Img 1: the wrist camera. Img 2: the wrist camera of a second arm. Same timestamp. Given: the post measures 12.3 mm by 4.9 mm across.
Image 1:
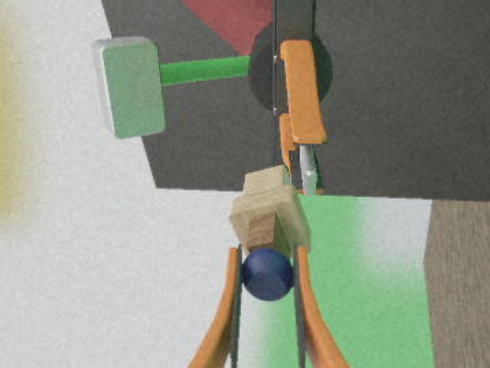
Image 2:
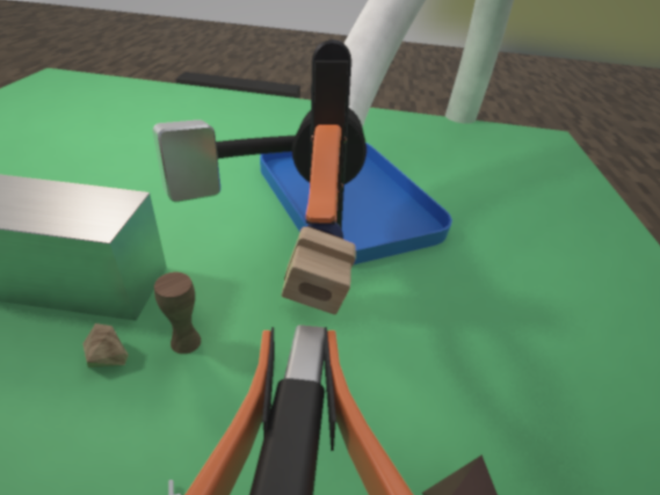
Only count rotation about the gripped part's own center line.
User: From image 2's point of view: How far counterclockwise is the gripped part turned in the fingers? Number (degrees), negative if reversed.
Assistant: -18
